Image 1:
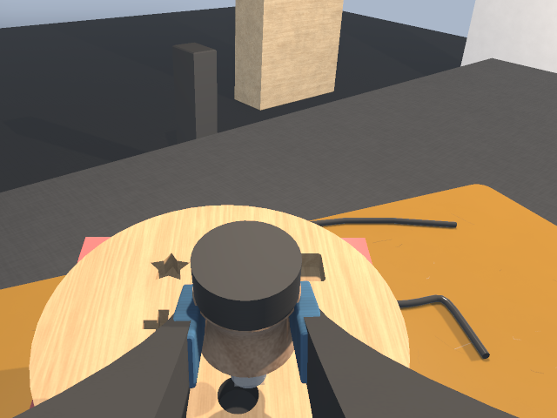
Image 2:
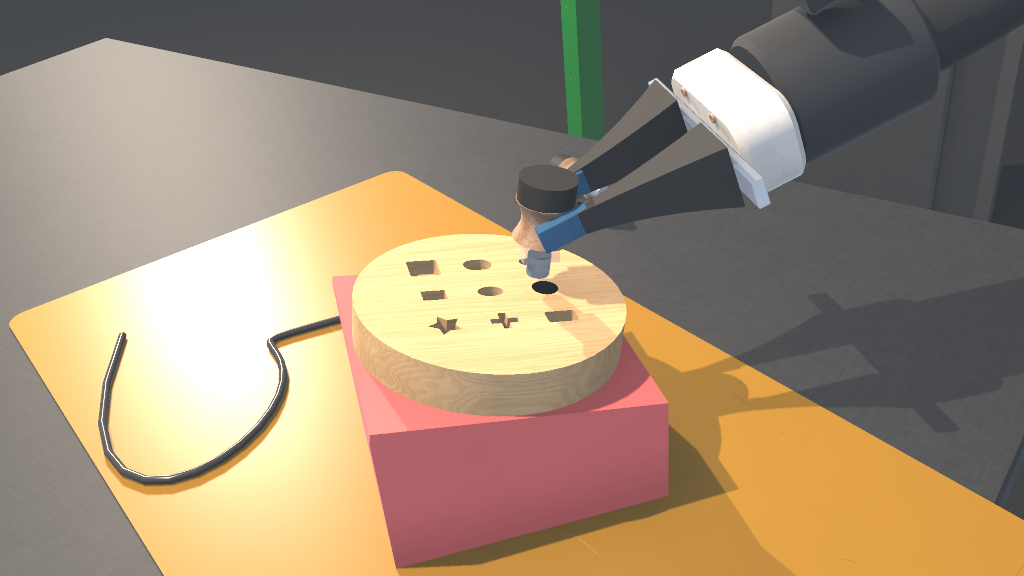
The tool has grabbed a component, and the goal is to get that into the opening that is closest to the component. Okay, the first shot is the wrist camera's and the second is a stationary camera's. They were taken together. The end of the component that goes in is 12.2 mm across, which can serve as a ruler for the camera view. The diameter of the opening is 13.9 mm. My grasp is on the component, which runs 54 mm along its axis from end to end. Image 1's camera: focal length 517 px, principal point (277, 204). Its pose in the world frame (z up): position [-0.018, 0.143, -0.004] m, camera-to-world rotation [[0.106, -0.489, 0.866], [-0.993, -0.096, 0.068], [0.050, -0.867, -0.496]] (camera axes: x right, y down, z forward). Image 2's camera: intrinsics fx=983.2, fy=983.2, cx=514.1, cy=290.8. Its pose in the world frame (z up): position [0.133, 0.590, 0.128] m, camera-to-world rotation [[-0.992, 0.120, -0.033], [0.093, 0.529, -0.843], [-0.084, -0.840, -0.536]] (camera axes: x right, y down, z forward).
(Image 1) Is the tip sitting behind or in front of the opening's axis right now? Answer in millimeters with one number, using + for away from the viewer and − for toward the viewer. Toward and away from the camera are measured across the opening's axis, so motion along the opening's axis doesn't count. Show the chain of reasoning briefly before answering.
Image 1: tip at (248, 372), opening at (238, 394)
Image 2: tip at (537, 273), opening at (545, 287)
Let g be the gap along the axis, d the offset away from image 1's camera, and s the offset to the right in image 1
s ≈ 3.2 mm
In image 1 it looks 6.8 mm out along the axis: 0.5 g + 0.86 d - 0.01 s = 6.8
In image 2 it looks 7.0 mm out along the axis: 0.87 g - 0.15 d + 0.47 s = 7.0
Solving: g = 7.0 mm, d = 3.9 mm
Answer: +3.9
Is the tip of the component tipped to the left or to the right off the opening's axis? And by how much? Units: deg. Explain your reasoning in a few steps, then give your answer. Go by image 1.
Tip at (248, 372)
50 mm back along its center line: (246, 268)
If it were straight, that would be at (253, 268)
The difference has a component of 6.6 px to the left
At about 3.7 px/mm, that's 6.6 / 3.7 = 1.8 mm
Its back end leans asin(1.8 / 50) = 2° that way, so its tip points to the right
Answer: Right, 2°
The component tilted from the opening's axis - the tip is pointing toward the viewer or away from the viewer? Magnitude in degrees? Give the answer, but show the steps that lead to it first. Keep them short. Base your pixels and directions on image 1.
If it were straight, the component would be seen about 33° from end-on
It's seen about 32° from end-on
Its back end leans 33 - 32 = 1° toward the viewer, so its tip points away from the viewer
Answer: Away, 1°
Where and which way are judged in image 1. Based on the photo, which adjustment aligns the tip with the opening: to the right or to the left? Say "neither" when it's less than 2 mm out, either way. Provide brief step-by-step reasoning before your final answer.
Tip at (248, 372), opening at (238, 394)
Gap along the axis ≈ 7.0 mm
Pushed straight in, it lands at (248, 384)
Its miss has a component of 9.5 px to the right
Scale that way ≈ 2.96 px/mm
Offset = 9.5 / 2.96 = 3.2 mm
Answer: Left
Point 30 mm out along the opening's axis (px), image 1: (239, 340)
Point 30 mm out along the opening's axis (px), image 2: (550, 235)
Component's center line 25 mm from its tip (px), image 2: (542, 230)
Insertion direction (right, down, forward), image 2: [-0.08, 0.86, 0.50]
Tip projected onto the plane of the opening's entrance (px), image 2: (536, 284)
